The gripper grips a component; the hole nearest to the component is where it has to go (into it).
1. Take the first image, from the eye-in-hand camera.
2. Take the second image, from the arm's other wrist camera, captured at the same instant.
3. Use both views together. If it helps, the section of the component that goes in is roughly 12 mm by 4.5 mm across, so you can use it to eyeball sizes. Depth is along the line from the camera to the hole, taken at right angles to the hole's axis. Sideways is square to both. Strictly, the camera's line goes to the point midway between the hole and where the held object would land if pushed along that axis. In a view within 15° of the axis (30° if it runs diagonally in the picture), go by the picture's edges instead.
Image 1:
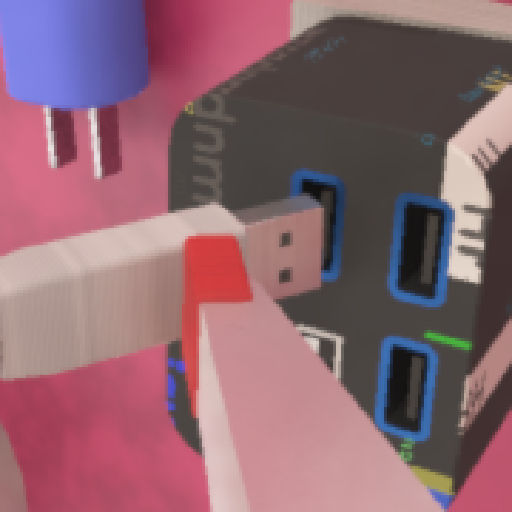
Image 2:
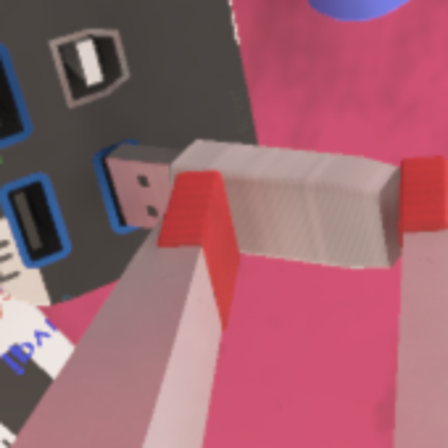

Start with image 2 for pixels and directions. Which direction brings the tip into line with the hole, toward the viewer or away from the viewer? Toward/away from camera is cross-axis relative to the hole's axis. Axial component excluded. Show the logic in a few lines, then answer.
Image 2: tip at (124, 184), hole at (126, 187)
Image 1: tip at (314, 240), hole at (316, 225)
Let g be the gap along the axis, d the offset away from image 2's camera, and s the offset to the right in image 2
s ≈ 0.1 mm
In image 2 it looks -0.5 mm out along the axis: 0.54 g + 0.84 d = -0.5
In image 1 it looks 1.5 mm out along the axis: 0.55 g - 0.39 d + 0.74 s = 1.5
Solving: g = 1.5 mm, d = -1.6 mm
So: away
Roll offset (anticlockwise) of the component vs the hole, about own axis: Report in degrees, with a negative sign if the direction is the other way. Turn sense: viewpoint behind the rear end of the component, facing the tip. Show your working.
Across its tip, its midline runs from (113, 149) to (134, 217)
Matched to the hole, that would run from (113, 149) to (134, 218)
So it's rolled about 0°
So: 0
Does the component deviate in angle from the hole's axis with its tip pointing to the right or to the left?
left
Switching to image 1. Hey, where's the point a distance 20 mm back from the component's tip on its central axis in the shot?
(176, 276)
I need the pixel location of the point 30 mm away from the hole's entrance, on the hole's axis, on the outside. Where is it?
(207, 323)
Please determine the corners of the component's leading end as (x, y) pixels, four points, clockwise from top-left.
(307, 192), (325, 206), (322, 288), (304, 273)
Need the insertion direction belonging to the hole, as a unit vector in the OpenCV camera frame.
[0.53, -0.39, 0.75]
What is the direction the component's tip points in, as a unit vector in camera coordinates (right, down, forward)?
[0.92, -0.22, 0.33]
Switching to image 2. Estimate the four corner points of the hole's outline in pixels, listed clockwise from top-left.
(99, 157), (132, 145), (151, 215), (120, 228)
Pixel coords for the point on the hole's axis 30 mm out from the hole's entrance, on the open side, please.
(210, 278)
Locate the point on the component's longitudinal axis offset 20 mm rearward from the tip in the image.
(239, 198)
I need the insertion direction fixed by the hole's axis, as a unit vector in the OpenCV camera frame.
[-0.56, -0.47, 0.68]
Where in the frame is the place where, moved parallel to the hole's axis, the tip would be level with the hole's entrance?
(120, 180)
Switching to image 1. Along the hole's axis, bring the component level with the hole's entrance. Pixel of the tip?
(319, 236)
